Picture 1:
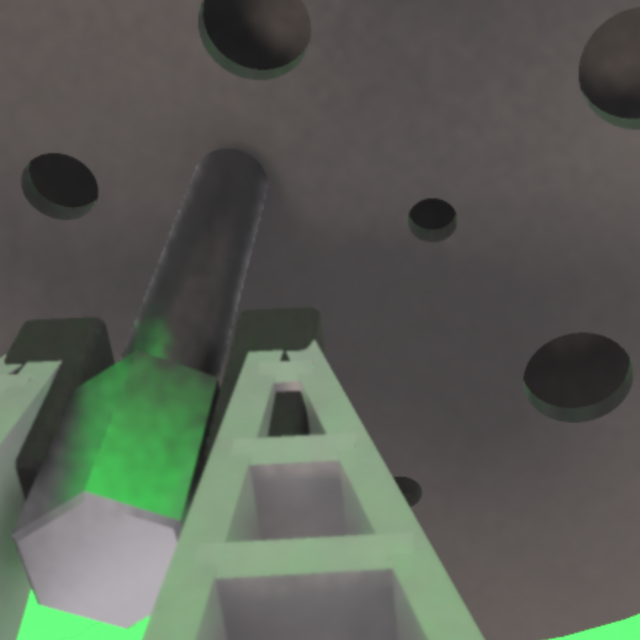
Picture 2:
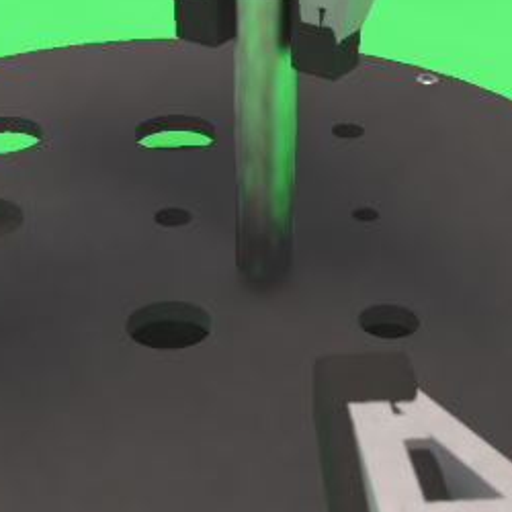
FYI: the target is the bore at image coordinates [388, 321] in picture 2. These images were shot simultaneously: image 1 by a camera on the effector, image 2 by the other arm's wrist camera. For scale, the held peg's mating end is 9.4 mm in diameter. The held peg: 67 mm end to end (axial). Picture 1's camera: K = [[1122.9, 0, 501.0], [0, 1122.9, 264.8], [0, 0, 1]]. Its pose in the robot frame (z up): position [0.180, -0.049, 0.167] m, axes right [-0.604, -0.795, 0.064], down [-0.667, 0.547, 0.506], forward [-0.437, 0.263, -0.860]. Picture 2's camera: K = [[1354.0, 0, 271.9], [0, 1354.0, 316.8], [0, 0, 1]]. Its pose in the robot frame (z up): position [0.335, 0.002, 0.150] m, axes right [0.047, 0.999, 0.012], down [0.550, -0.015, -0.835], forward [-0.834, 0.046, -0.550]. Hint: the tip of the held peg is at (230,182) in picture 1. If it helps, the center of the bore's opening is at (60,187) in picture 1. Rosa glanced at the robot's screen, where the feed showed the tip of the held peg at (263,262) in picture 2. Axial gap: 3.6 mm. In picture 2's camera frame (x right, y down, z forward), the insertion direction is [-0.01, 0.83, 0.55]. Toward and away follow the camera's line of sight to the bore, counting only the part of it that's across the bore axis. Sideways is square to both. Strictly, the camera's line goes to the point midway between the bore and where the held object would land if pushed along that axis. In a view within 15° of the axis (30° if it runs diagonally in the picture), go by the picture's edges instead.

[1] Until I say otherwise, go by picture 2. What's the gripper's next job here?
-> Move the held peg 20.4 mm right and 10.4 mm closer to the camera. Then slide it straight in.
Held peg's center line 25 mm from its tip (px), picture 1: (198,283)
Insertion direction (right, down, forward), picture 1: [-0.06, -0.51, 0.86]
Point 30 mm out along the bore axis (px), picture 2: (400,150)
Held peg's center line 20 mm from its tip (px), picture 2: (265,152)
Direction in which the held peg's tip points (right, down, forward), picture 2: [-0.01, 0.83, 0.55]
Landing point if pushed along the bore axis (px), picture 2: (263,281)
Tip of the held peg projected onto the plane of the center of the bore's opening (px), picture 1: (234,169)
